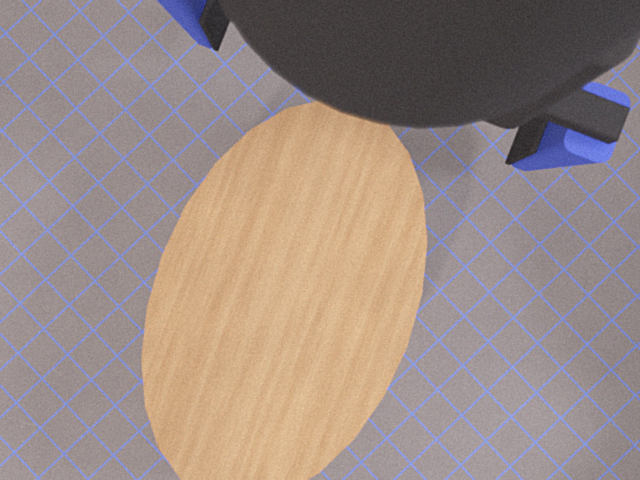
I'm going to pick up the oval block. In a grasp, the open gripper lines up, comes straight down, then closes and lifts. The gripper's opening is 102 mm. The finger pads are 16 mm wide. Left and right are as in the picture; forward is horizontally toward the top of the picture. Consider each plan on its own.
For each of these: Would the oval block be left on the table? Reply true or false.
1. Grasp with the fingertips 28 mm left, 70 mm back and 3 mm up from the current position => false
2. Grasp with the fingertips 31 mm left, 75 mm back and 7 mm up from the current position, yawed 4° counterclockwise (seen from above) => false
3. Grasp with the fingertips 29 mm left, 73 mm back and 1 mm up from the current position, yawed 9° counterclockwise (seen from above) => false
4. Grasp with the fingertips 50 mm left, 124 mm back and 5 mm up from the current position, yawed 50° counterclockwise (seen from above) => true
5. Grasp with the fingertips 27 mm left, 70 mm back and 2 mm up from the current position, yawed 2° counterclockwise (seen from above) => false
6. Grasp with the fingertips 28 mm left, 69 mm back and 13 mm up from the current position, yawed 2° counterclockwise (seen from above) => false
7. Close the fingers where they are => true
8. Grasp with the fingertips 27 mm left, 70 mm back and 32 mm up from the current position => true
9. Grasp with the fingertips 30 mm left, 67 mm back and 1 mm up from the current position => false
